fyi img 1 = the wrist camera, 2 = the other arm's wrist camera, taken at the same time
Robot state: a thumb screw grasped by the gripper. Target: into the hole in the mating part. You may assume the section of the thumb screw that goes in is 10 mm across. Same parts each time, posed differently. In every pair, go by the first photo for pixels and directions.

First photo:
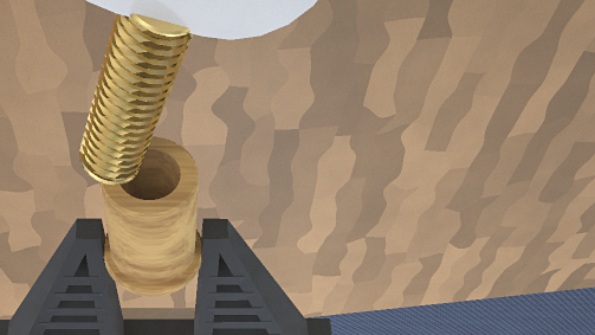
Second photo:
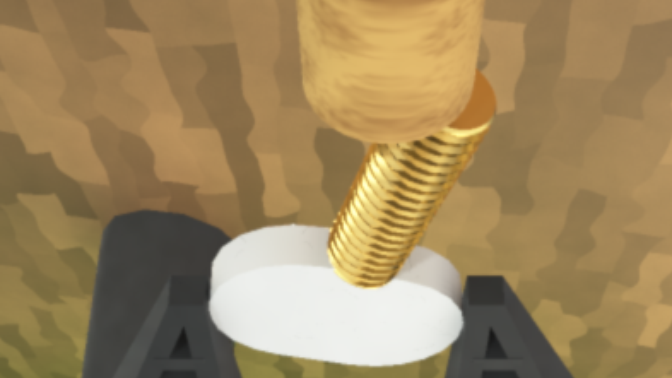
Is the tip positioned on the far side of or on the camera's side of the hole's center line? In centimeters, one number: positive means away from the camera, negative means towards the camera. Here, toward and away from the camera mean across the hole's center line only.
0.1

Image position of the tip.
(108, 161)

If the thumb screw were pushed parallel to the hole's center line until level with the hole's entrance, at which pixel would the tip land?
(110, 170)

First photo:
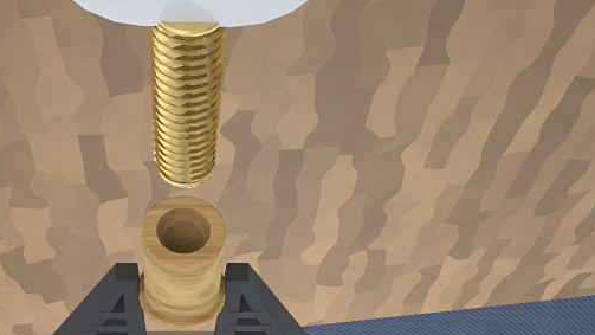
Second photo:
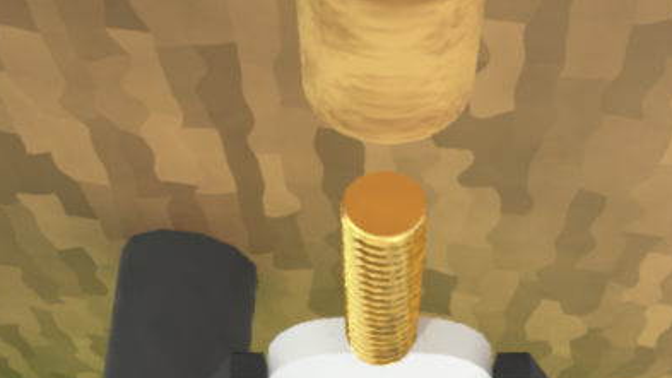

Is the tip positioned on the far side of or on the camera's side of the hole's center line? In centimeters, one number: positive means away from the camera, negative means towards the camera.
0.0

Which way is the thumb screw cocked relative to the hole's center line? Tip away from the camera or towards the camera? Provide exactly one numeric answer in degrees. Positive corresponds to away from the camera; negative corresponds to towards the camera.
0.0

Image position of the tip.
(185, 164)

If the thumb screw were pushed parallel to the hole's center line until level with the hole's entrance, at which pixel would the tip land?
(183, 230)

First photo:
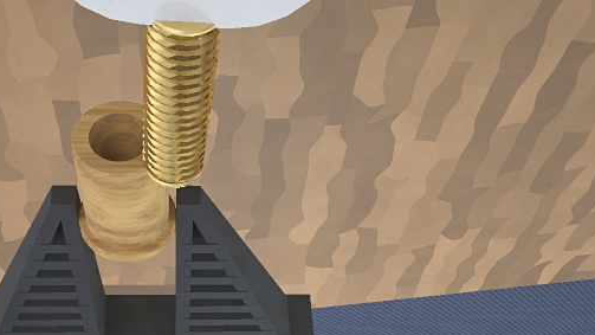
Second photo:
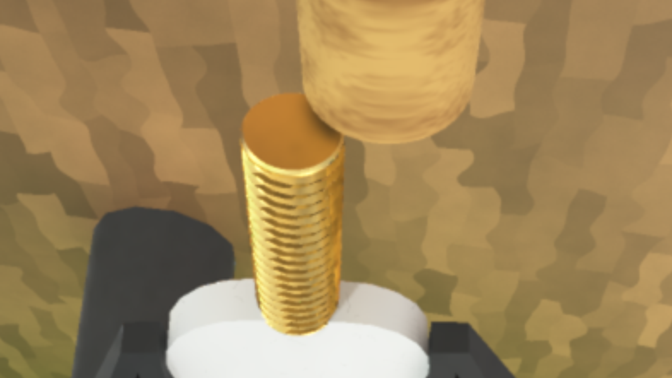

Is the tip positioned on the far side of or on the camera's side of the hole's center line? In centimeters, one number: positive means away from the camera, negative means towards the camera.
-0.6

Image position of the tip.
(173, 164)

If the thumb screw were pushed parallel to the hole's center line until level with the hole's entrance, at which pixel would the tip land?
(173, 165)

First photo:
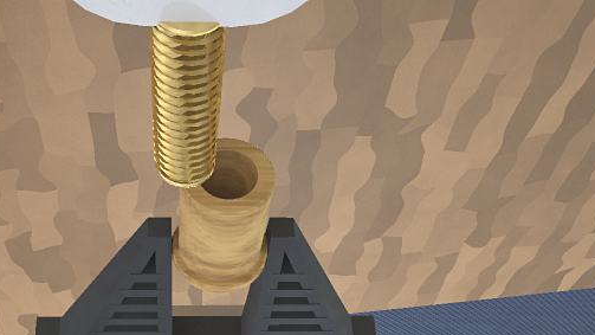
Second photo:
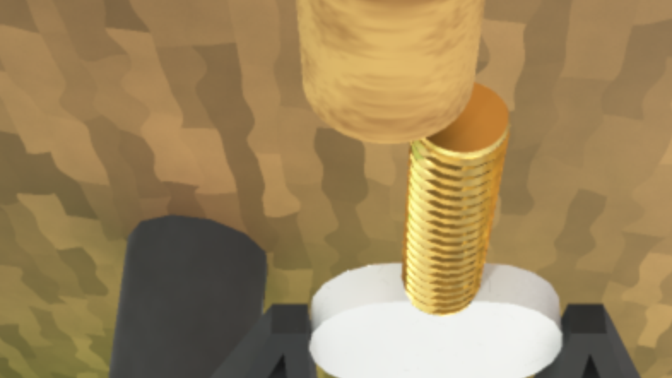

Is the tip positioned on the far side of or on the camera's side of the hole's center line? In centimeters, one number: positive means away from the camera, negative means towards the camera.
-0.2

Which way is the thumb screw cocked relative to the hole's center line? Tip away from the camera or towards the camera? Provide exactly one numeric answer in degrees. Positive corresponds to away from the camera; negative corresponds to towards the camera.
0.1

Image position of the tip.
(184, 164)

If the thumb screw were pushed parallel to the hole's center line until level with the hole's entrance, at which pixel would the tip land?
(184, 179)

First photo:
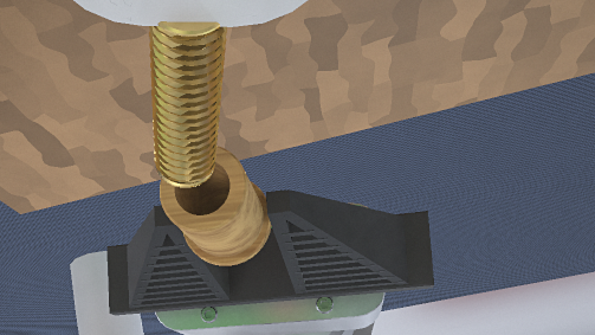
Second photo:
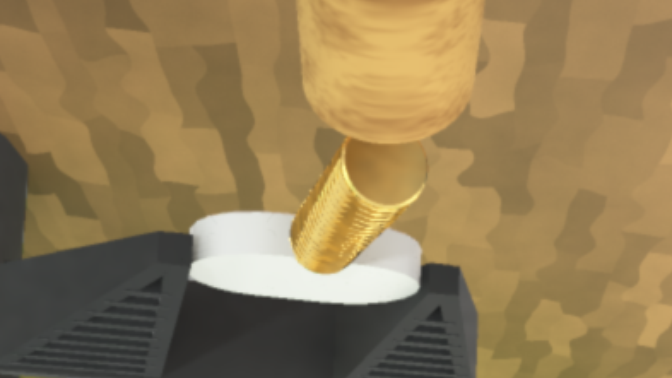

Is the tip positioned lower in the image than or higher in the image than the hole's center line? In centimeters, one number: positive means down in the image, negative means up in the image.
0.0

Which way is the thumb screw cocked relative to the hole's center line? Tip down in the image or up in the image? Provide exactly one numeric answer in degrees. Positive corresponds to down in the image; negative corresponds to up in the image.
19.3

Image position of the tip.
(185, 164)

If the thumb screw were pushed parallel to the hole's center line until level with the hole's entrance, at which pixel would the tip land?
(201, 187)

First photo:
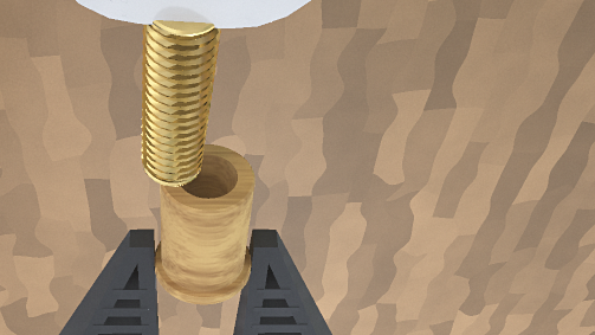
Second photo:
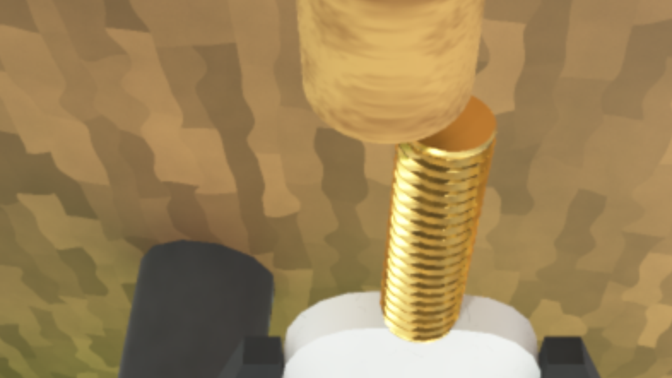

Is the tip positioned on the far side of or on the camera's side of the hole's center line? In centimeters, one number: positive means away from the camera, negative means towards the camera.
-0.1

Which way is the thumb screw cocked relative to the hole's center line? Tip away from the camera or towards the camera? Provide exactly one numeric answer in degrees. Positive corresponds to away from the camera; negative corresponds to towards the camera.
7.7

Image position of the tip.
(171, 163)

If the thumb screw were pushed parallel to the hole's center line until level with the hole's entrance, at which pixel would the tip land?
(171, 181)
